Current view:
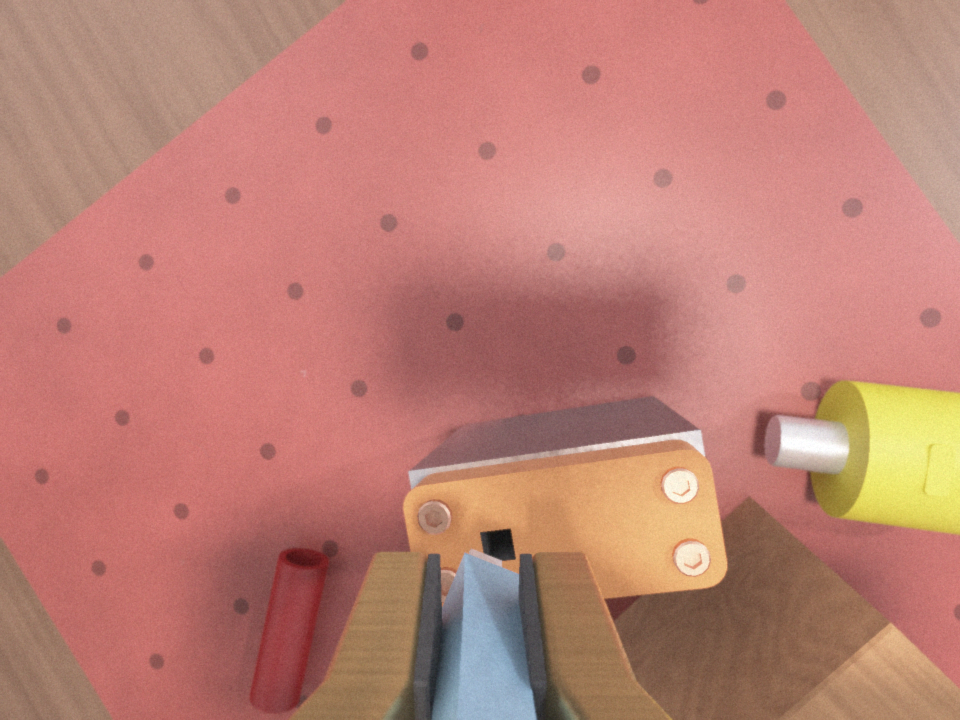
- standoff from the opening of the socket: 14.0 mm
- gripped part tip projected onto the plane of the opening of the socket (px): [491, 539]
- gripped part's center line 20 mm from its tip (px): [480, 634]
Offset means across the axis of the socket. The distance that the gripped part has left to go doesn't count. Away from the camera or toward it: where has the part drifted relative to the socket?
Toward it
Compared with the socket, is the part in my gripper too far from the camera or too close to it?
It's too close to the camera.
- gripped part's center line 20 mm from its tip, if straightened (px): [455, 631]
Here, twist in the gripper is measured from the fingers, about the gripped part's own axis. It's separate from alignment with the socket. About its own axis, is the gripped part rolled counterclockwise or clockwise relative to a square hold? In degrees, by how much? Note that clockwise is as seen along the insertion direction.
22° clockwise
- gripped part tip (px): [480, 569]
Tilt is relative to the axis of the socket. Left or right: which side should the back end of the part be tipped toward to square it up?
Left
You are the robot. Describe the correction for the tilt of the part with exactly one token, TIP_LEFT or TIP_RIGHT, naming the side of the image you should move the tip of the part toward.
TIP_RIGHT
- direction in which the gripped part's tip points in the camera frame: [0.00, -0.05, 1.00]
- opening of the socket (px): [497, 545]
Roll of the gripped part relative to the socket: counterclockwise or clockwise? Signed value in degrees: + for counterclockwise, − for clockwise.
-32
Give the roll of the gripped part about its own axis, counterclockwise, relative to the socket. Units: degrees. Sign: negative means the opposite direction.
-32
